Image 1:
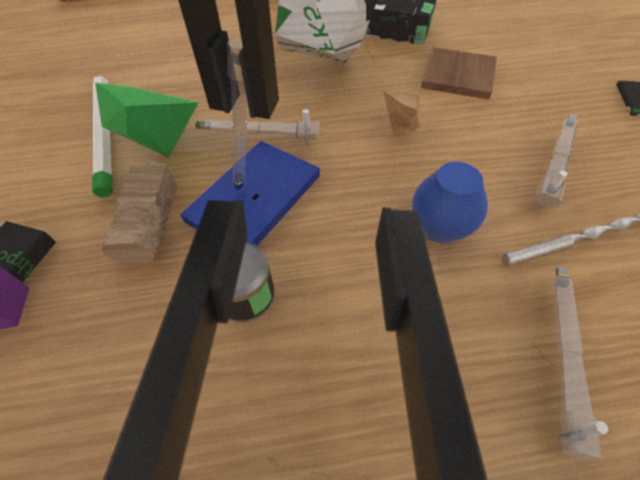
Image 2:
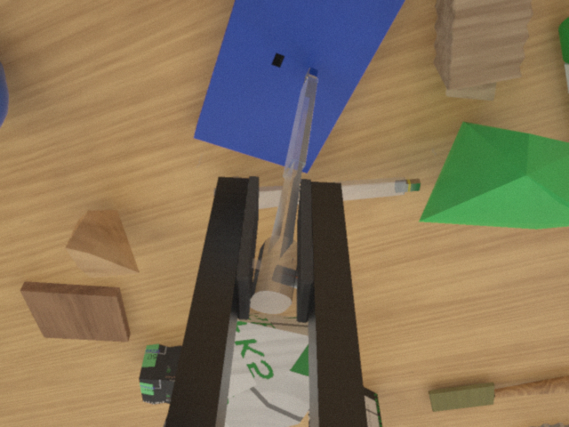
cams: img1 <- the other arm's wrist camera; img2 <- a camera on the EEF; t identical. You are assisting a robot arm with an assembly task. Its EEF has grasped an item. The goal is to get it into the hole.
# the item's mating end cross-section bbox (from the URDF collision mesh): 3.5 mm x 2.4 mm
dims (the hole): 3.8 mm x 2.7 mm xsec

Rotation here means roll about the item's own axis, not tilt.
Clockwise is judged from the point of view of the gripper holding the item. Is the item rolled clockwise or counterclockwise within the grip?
Clockwise
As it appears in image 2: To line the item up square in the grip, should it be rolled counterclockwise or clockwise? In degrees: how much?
18° counterclockwise
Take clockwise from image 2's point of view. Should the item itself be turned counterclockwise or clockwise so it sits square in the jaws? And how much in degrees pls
18° counterclockwise
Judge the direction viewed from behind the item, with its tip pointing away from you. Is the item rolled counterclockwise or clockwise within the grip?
Clockwise
